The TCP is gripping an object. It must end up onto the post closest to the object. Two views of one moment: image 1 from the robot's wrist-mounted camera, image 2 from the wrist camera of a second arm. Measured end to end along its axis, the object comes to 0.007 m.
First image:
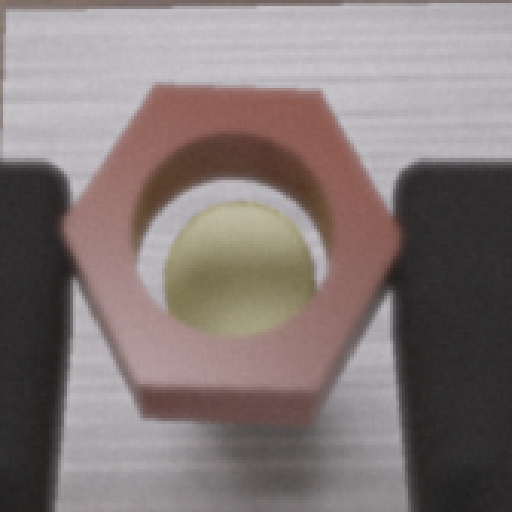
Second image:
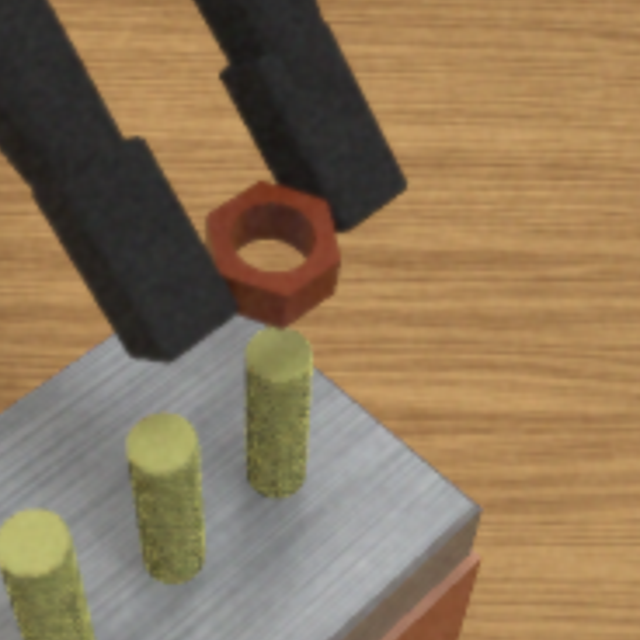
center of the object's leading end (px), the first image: (232, 275)
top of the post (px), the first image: (239, 278)
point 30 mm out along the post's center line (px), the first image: (220, 158)
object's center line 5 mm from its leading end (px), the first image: (232, 244)
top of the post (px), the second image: (279, 352)
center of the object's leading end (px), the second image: (269, 273)
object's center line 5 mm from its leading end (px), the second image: (272, 246)
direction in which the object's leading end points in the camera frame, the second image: [-0.10, 0.52, 0.85]
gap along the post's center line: 13 mm
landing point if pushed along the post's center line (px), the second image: (268, 343)
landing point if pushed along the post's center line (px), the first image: (239, 315)

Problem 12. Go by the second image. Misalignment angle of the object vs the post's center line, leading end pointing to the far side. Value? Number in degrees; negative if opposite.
+6

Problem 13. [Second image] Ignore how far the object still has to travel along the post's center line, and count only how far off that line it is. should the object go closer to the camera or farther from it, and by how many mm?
closer to the camera, 1 mm

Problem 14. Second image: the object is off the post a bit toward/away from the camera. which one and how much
away, 1 mm

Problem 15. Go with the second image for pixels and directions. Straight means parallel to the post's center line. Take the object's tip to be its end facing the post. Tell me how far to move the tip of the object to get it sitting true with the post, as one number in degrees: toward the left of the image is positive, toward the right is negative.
-3°
